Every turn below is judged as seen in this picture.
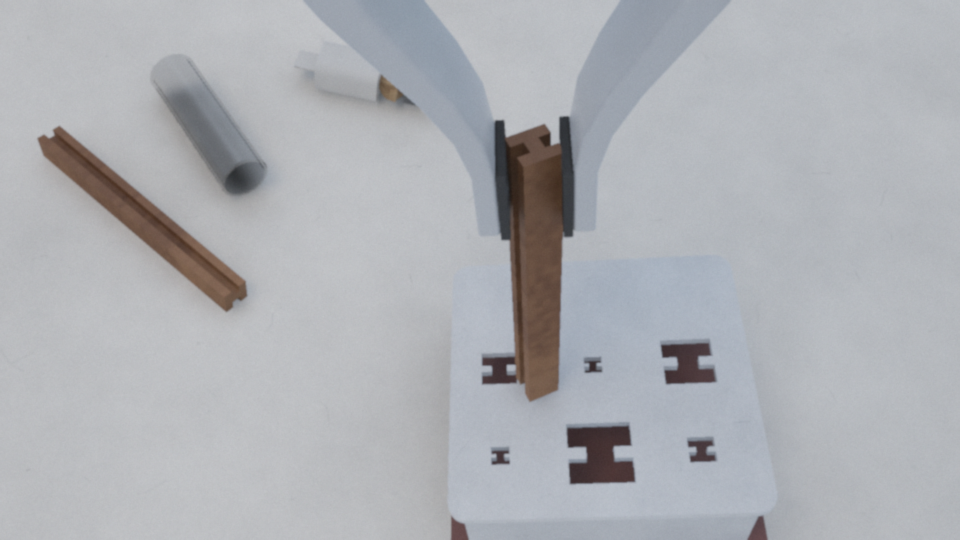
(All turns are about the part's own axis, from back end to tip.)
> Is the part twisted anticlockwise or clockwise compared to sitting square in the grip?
anticlockwise
